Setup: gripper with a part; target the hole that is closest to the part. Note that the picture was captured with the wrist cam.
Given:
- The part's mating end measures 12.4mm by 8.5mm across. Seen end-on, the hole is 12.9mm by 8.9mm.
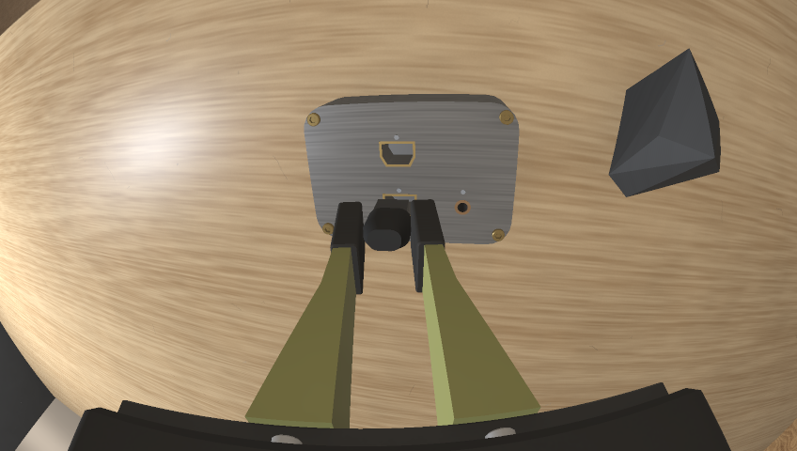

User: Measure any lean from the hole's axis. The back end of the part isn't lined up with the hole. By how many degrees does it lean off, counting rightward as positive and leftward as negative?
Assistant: +2°
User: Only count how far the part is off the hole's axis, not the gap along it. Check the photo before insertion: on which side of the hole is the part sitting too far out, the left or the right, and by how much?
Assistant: The left, 2.0 mm
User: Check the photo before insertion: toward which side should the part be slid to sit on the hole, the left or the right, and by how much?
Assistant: The right, 2.0 mm
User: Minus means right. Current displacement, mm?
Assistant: 2.0 mm
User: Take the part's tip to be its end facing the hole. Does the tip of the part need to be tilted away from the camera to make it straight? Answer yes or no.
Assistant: no
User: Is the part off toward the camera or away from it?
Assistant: toward
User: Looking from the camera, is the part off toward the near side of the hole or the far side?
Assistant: Near side
